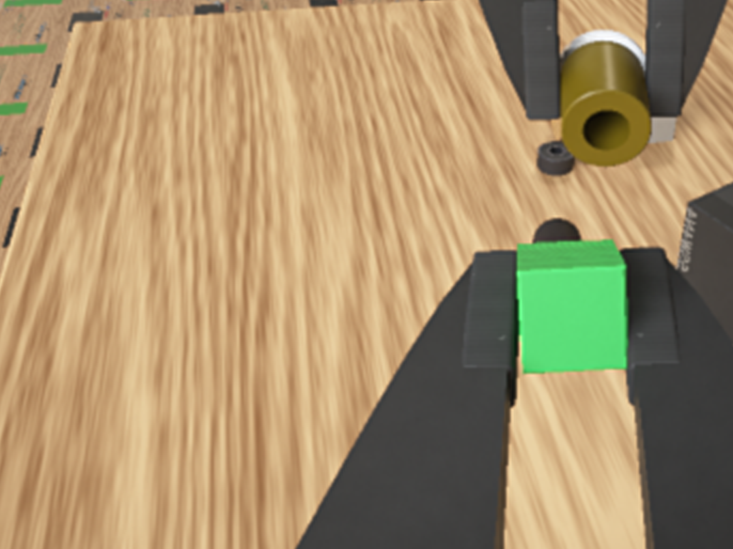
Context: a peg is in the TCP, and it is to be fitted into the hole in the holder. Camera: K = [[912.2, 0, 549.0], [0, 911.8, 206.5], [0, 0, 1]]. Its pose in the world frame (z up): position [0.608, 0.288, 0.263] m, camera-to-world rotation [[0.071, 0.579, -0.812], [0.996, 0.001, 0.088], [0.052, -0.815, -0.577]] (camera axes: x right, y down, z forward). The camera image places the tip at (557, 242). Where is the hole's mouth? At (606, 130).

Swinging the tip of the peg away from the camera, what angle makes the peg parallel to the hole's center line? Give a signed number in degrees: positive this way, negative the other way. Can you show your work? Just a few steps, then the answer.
If it were straight, the peg would be seen about 39° from end-on
It's seen about 13° from end-on
Its tail end leans 39 - 13 = 26° towards the camera, so its tip points away from the camera
Answer: -26

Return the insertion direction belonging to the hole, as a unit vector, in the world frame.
[-1.00, 0.08, 0.03]

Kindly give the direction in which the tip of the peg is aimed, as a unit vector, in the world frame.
[-0.91, 0.05, -0.42]

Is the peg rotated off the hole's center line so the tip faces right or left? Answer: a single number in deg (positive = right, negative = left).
-4

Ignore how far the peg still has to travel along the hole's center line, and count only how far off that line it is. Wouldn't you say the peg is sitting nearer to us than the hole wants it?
No

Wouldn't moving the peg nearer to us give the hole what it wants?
Yes

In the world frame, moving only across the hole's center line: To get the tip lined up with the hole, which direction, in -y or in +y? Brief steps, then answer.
Move right ≈ 12.8 mm, along [0.08, 0.99, 0.10]
Move away from the camera ≈ -13.5 mm, along [-0.02, 0.11, -0.99]
y: 12.8 × 0.99 + -13.5 × 0.11 = 11.2 mm
Answer: +y
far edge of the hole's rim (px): (606, 150)
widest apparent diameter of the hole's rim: 48 px
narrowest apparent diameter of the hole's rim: 40 px
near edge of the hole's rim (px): (606, 109)
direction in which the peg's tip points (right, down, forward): [-0.04, -0.19, 0.98]
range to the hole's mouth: 22.6 cm

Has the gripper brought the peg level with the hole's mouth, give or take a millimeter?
no
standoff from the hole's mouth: 26.3 mm
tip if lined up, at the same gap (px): (611, 193)
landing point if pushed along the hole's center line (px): (557, 177)
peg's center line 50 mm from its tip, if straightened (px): (557, 409)
